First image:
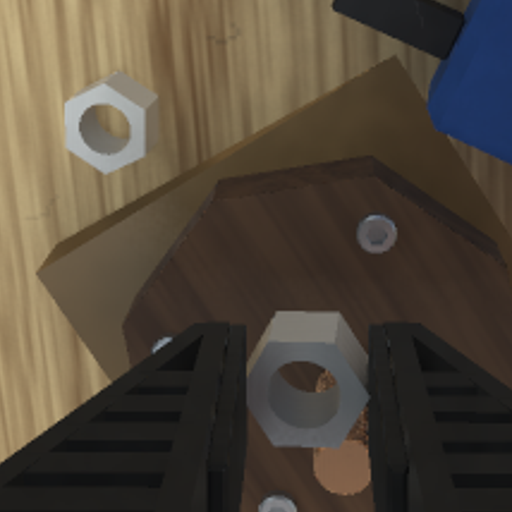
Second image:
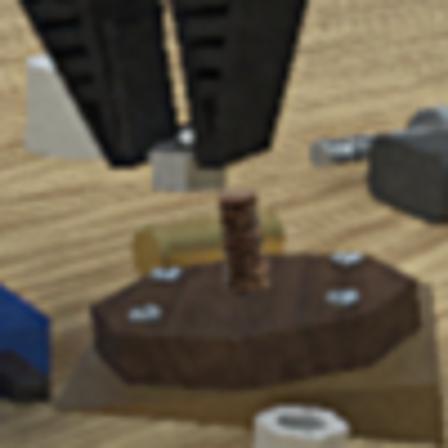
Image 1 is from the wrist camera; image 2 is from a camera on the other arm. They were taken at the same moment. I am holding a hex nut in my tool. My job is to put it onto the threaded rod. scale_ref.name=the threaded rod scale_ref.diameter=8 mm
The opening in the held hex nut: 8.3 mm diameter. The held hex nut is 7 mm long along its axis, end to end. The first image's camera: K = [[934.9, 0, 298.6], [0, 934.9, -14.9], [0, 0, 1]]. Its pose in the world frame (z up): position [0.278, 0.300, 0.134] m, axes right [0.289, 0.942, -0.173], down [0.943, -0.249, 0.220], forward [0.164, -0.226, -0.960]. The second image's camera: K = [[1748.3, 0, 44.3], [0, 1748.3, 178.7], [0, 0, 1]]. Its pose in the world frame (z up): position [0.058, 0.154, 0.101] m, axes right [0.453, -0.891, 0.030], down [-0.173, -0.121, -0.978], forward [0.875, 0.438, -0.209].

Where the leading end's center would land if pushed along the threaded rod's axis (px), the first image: [311, 336]
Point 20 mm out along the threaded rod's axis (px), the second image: [224, 87]
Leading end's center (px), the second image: [191, 185]
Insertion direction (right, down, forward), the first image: [0.03, -0.13, 0.99]
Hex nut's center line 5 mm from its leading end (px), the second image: [190, 157]
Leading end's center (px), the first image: [310, 360]
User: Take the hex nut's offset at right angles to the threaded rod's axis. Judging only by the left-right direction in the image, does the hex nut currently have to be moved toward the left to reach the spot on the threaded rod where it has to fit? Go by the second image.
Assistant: No
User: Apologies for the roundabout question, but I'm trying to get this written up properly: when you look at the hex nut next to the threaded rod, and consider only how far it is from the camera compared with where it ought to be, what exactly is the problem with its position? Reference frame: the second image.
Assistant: It's too close to the camera
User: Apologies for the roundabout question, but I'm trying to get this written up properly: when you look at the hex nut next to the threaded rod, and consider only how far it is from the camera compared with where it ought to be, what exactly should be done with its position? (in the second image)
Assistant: Move it farther from the camera
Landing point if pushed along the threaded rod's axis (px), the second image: [194, 217]
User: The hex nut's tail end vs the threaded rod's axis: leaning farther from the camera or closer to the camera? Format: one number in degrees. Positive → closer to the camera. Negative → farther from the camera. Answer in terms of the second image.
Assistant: 1.4
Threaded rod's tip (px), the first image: [344, 468]
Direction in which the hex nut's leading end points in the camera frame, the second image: [0.04, 0.98, 0.21]
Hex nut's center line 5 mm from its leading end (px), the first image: [305, 385]
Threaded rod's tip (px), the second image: [236, 193]
